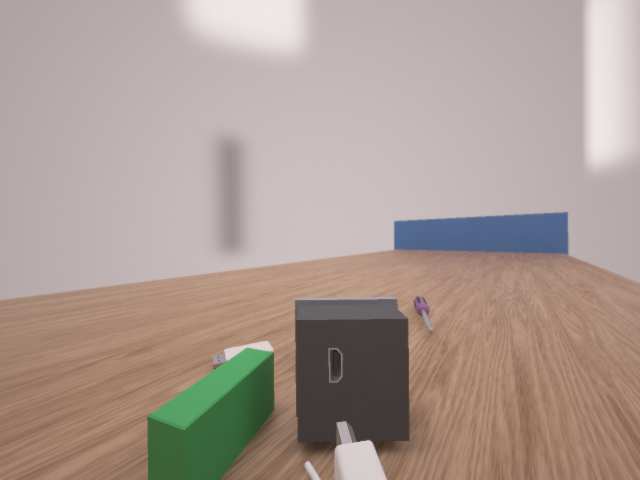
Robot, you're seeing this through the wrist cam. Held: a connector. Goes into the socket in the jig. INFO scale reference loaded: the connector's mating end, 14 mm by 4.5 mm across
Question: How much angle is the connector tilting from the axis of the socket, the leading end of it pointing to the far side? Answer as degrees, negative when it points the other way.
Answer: -7
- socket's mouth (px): [335, 365]
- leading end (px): [343, 442]
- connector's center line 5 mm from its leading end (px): [348, 460]
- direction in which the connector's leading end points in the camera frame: [-0.15, -0.11, 0.98]
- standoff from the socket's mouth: 40.2 mm
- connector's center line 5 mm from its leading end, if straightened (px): [345, 458]
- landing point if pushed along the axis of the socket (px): [334, 367]
